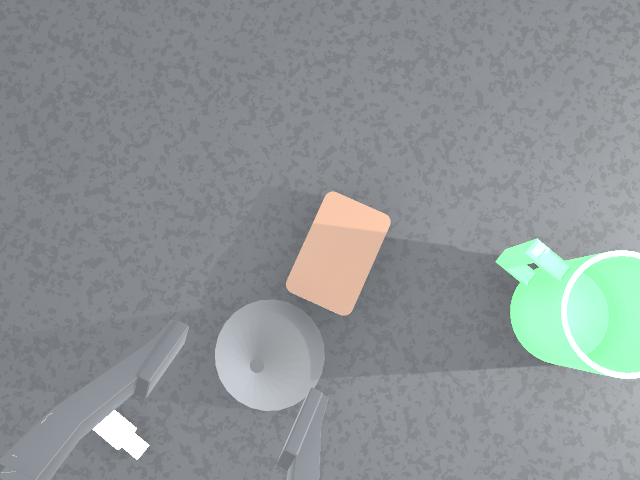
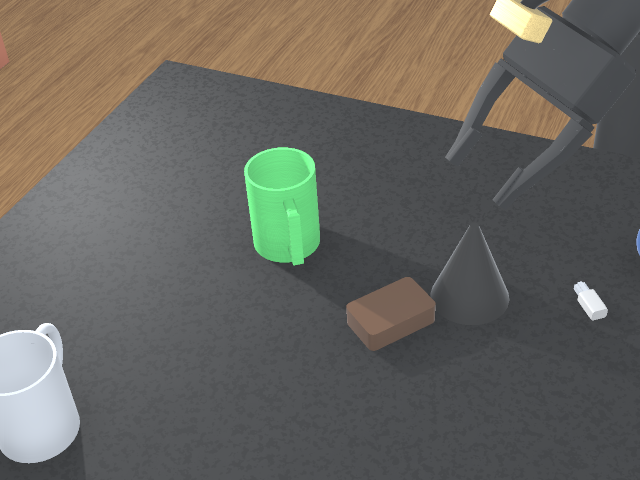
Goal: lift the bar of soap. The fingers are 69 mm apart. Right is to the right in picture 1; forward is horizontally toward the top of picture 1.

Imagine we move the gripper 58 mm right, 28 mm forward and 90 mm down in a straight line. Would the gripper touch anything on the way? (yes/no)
no
